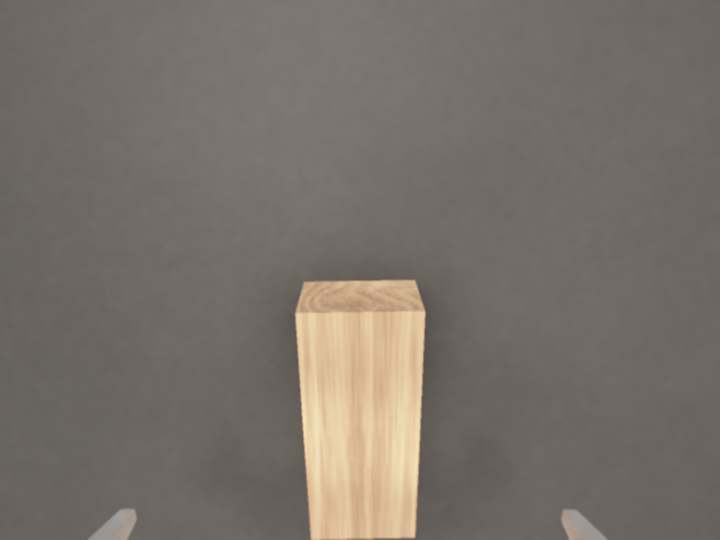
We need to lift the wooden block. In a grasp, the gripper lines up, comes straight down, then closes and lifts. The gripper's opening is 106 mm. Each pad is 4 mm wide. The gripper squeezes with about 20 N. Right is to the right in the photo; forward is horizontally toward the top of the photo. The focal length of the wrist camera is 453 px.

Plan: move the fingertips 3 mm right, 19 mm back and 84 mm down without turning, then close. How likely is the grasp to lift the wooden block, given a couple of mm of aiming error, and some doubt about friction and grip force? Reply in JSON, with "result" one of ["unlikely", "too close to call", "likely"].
{"result": "likely"}
